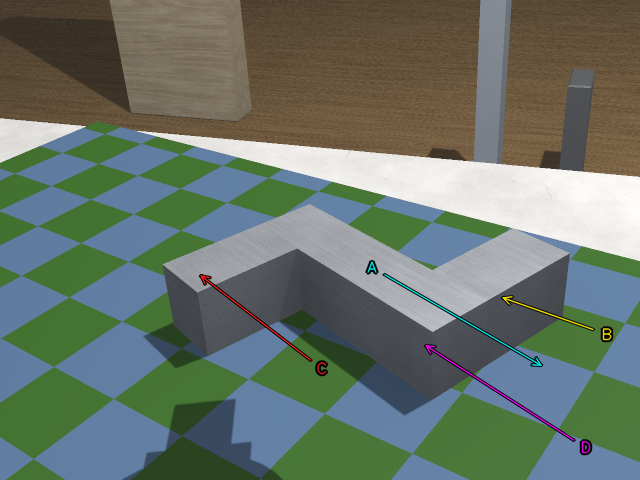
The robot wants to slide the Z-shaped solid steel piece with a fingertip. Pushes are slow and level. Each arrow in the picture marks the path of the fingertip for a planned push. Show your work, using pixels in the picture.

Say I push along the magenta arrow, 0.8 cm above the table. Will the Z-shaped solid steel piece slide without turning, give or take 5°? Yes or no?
Center of mass: (363, 290)
Path: (573, 440) to (426, 345)
Looking along the push, its line passes 0.1 cm left of the center of mass.
That leaves almost no lever to turn it.
Answer: Yes
